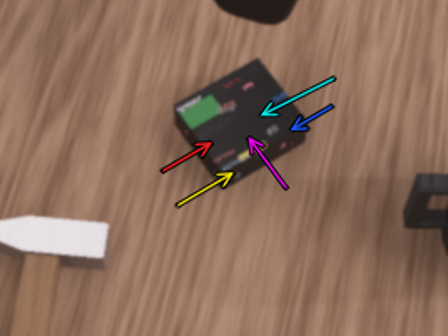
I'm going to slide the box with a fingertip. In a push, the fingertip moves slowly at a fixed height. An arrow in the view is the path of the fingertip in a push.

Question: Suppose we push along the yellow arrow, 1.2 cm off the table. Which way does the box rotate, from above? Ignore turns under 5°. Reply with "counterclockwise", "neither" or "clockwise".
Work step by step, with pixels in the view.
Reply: The push goes from (177, 205) to (231, 173).
In the view, it goes mostly right.
The center of mass is at (240, 123).
The push's line passes below the center of mass.
Pushing right, below the center of mass, turns it counterclockwise.
Answer: counterclockwise
